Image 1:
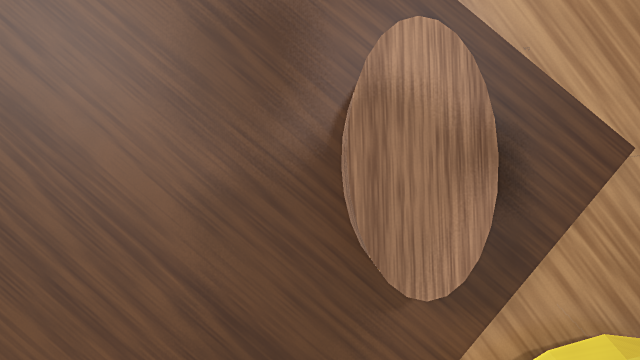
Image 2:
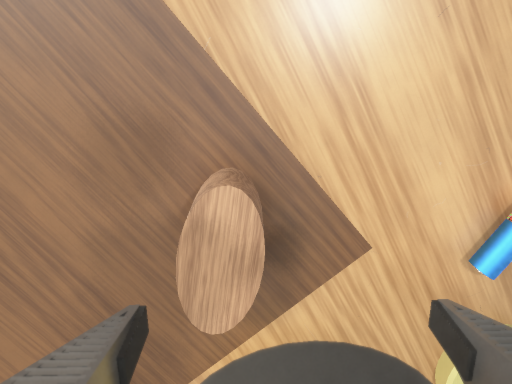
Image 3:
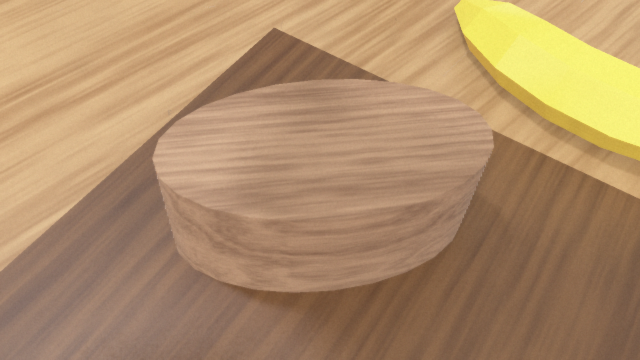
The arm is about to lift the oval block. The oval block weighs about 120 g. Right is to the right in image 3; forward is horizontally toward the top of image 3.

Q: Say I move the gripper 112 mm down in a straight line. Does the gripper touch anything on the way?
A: No.
